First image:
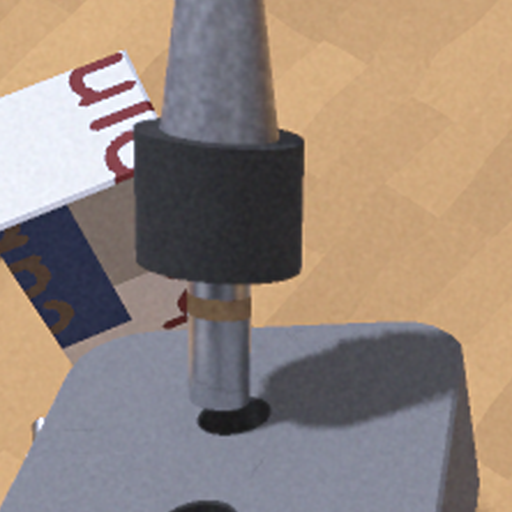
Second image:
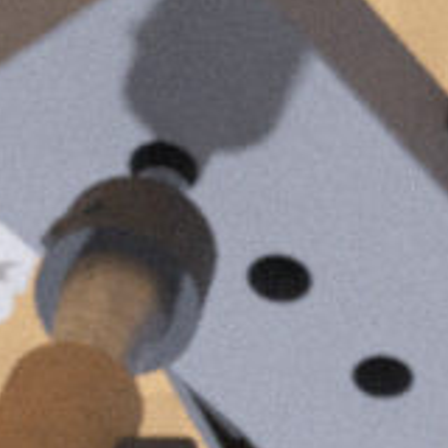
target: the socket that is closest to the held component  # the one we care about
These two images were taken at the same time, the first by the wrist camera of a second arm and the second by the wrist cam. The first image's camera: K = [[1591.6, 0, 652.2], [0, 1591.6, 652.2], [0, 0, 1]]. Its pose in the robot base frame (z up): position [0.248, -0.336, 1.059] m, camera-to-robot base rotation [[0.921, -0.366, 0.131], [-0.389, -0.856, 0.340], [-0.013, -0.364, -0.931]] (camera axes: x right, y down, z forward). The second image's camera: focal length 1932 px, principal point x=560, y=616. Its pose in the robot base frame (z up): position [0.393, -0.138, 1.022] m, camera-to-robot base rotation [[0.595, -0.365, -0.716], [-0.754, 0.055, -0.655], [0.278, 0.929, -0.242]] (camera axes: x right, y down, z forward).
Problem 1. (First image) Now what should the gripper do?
Tilt the held component's tail end 13° left and 11° toward the camera, pivoting on its leading end. Move the held component 1.1 mm right and 0.8 mm away from the camera. Then slide it straight in.
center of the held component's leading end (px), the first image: x=219, y=401
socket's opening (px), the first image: x=234, y=415
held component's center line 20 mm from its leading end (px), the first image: x=219, y=200
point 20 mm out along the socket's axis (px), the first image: x=190, y=235
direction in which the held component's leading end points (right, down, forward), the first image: [-0.12, 0.89, 0.44]
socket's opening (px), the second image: x=163, y=168
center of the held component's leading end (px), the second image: x=162, y=194
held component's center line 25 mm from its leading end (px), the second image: x=119, y=297
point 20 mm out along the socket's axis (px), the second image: x=139, y=298
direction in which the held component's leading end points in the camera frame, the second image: [0.00, -0.57, 0.82]
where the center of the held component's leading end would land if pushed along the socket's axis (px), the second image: x=165, y=179
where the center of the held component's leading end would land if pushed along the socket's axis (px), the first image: x=224, y=421
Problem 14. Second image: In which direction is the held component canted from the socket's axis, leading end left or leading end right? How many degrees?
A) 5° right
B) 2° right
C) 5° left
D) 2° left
A
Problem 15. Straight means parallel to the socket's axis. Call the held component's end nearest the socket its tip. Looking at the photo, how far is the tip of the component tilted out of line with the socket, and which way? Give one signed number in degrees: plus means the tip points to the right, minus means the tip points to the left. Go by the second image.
5°
